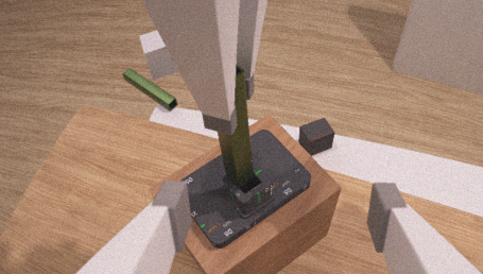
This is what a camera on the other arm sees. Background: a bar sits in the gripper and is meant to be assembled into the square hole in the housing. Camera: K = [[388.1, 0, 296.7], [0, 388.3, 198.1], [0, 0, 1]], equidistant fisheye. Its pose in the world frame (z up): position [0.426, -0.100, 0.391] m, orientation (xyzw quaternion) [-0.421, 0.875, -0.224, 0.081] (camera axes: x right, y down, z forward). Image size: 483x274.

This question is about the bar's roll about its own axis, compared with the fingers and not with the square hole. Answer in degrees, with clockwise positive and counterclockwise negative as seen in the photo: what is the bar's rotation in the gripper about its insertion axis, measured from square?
+28.2°
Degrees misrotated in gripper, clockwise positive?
+28.2°
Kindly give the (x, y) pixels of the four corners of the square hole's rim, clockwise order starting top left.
[232, 178], [249, 167], [261, 182], [244, 193]
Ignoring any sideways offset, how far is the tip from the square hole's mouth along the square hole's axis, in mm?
4.7 mm
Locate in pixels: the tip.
[240, 176]
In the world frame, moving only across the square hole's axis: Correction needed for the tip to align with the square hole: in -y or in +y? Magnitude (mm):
3.1 mm -y
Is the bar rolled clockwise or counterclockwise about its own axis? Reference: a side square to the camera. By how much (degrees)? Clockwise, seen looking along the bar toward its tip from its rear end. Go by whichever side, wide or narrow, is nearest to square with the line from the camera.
33.7 degrees counterclockwise
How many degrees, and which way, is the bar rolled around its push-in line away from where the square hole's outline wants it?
6.3° counterclockwise.
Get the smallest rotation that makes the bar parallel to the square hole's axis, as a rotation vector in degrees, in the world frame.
[0, 0, 0]
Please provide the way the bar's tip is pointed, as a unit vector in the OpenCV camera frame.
[-0.05, 0.46, 0.89]
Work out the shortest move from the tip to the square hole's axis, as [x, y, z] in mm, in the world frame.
[-3.8, -3.1, 0.0]
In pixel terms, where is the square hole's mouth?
[246, 180]
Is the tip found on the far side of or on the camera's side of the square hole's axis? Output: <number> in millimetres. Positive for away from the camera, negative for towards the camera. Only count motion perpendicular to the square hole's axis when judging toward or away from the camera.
1.8
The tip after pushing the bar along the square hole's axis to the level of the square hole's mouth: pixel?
[240, 179]
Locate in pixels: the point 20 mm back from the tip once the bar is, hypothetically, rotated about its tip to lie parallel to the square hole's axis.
[237, 161]
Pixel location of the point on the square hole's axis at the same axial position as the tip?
[246, 177]
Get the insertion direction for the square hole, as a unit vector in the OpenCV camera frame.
[-0.05, 0.46, 0.89]
